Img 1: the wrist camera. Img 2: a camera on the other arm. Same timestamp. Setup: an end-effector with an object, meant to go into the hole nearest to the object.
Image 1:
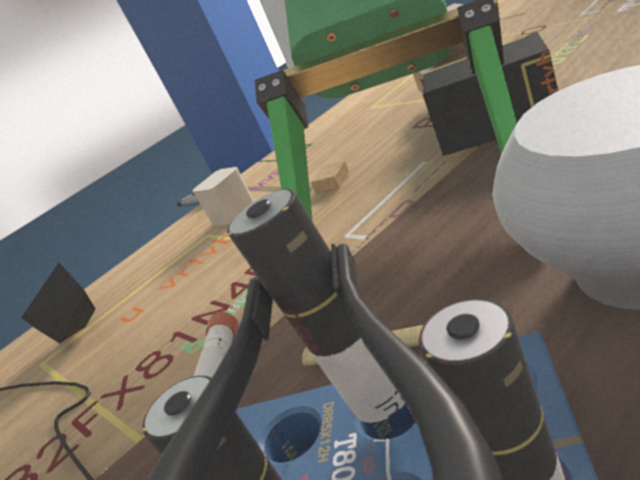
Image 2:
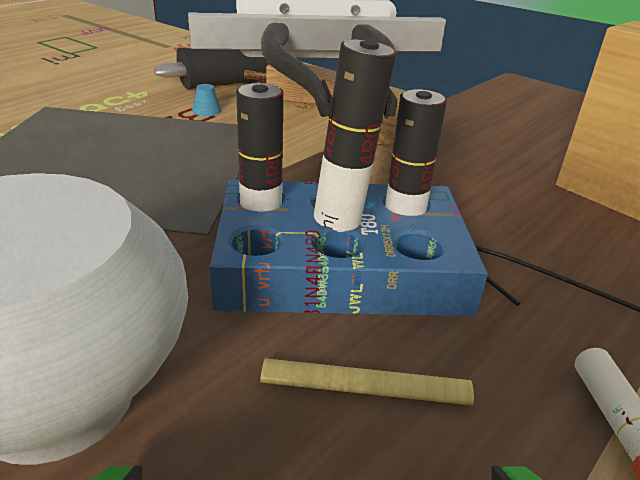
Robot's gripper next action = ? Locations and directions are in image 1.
Swing the object's top 5° right, pivoting on its leading end. Shift the object 3.1 mm farther from the camera. Then slide it straight in.
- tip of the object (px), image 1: (381, 396)
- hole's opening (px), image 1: (388, 410)
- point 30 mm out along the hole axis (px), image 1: (350, 334)
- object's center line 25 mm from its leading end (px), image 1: (339, 333)
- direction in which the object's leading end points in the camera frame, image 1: [0.47, 0.77, 0.43]
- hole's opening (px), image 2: (338, 241)
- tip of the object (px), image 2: (337, 218)
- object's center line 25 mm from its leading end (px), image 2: (347, 159)
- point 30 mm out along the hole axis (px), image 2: (344, 173)
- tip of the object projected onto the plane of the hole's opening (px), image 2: (335, 237)
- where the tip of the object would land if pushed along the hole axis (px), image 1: (391, 417)
